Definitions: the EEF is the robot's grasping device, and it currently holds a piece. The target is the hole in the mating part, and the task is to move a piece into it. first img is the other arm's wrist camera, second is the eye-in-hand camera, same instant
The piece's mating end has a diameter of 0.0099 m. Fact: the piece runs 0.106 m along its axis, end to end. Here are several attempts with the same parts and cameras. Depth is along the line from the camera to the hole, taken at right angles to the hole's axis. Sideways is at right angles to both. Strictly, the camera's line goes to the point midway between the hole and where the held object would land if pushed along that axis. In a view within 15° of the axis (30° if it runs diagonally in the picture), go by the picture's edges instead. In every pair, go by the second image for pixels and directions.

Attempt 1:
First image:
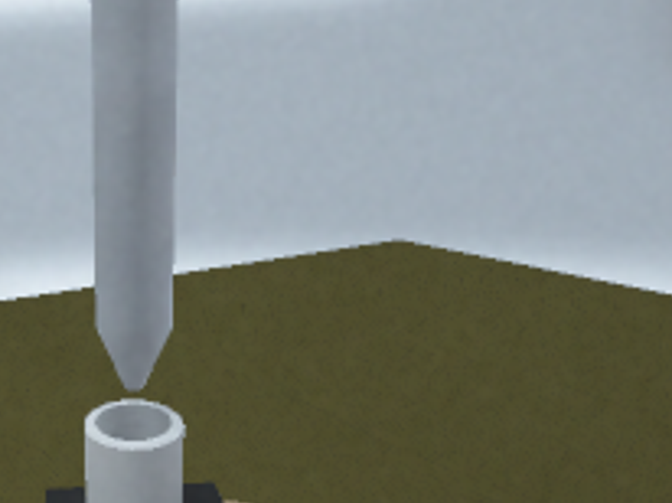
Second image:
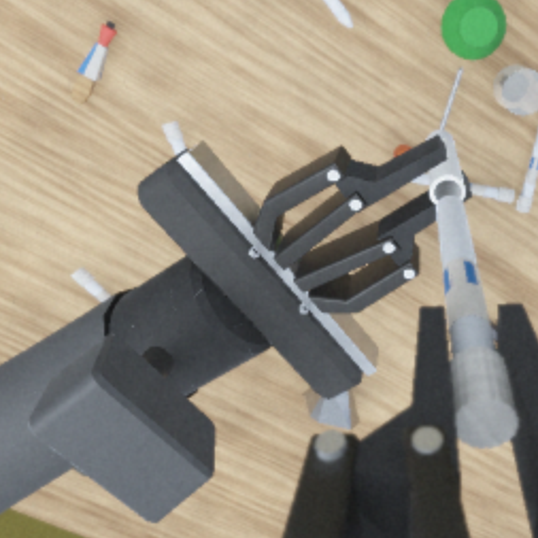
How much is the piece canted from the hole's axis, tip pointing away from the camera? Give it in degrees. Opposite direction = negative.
0
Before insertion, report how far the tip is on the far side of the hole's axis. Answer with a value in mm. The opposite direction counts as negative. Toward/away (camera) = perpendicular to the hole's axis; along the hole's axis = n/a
0
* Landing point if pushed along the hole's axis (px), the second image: (447, 192)
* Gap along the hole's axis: 5 mm

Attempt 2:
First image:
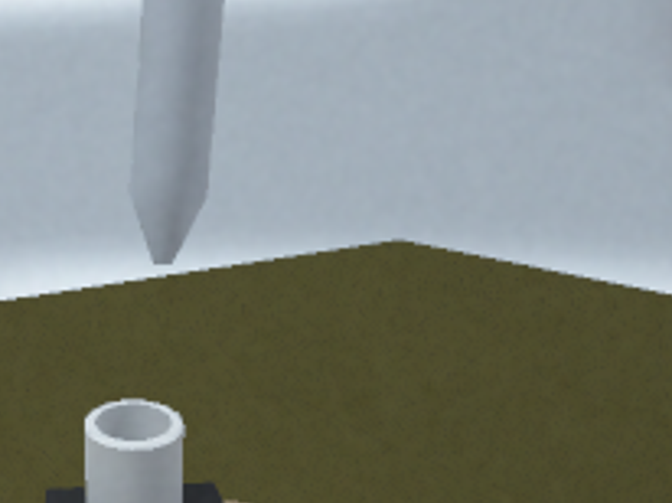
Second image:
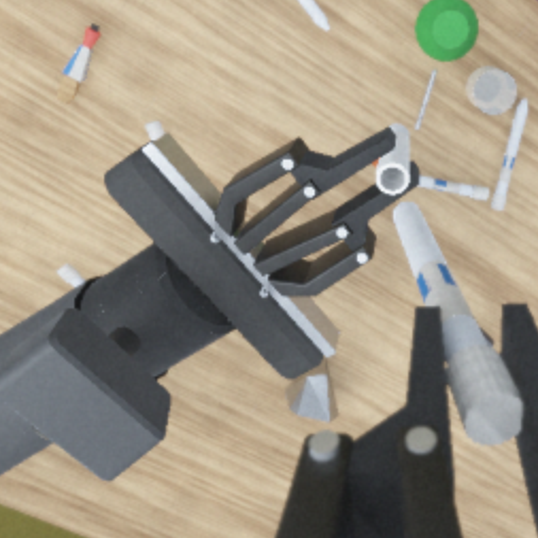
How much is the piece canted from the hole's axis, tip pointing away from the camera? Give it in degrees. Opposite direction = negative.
1
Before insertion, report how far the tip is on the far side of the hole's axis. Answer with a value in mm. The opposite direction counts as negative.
2
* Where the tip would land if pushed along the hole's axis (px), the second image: (403, 183)
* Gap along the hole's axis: 21 mm

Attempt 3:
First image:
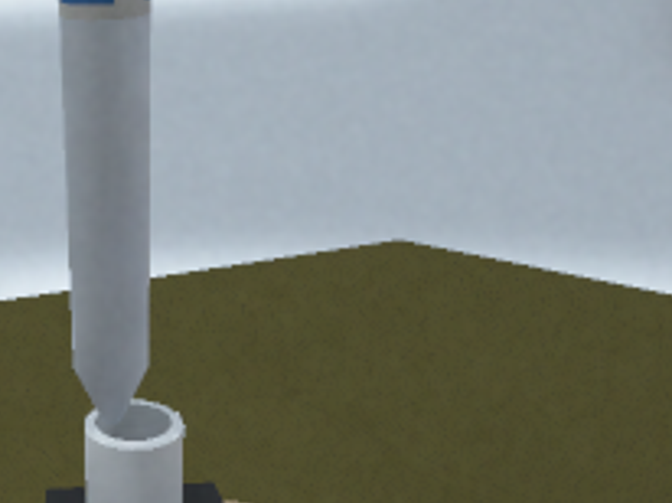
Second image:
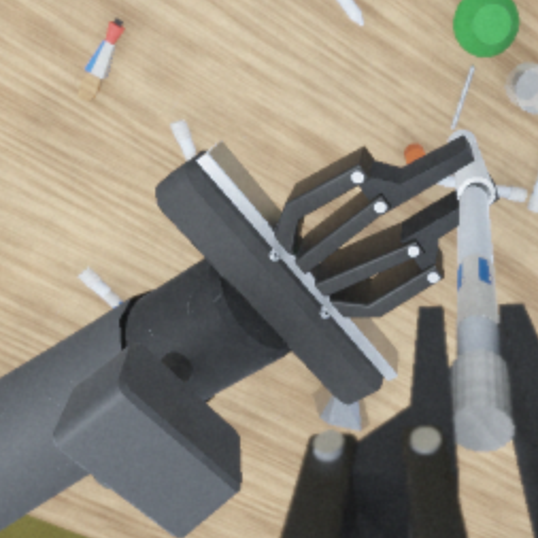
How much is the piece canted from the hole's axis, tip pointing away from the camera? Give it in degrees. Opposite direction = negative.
-1
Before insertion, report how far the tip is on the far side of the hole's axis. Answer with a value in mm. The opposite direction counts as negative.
-3
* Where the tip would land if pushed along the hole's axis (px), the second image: (473, 188)
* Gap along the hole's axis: 0 mm

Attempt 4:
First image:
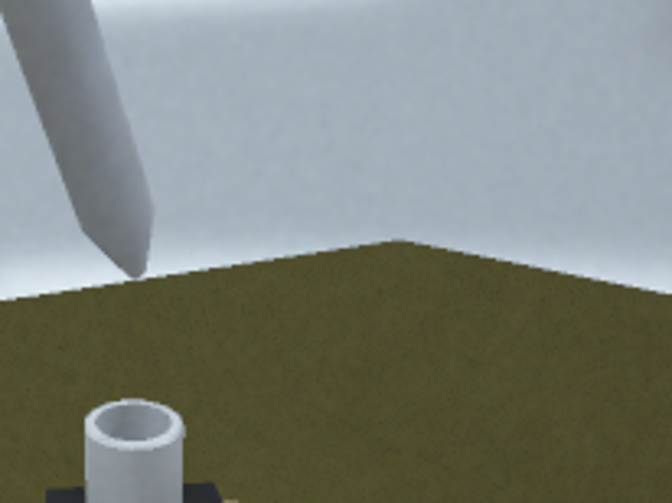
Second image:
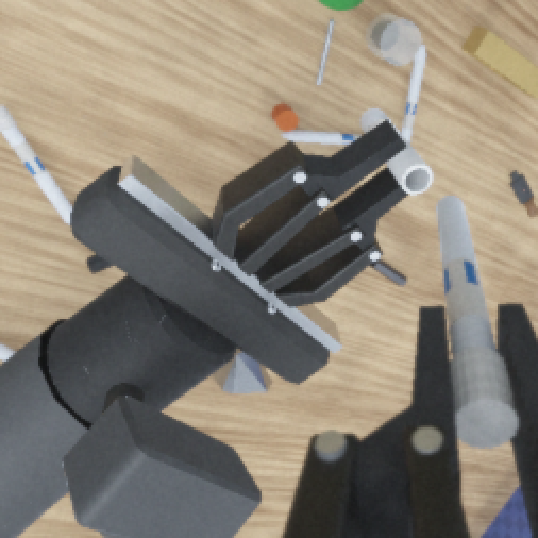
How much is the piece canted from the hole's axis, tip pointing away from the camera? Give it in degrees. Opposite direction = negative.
18
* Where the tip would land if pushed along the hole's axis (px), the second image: (429, 174)
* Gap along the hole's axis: 19 mm

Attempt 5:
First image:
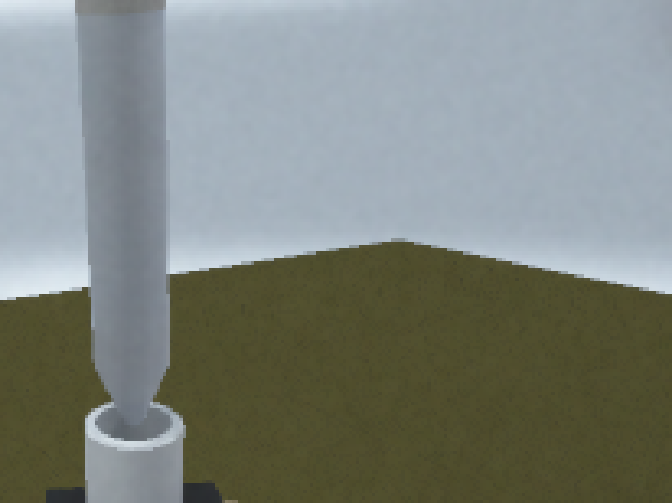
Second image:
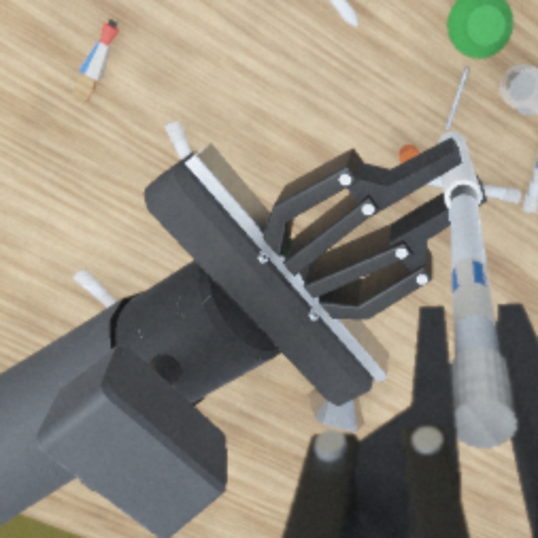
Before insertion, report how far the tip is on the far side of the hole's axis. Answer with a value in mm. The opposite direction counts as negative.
0
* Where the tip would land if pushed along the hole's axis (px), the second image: (463, 197)
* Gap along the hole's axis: 0 mm
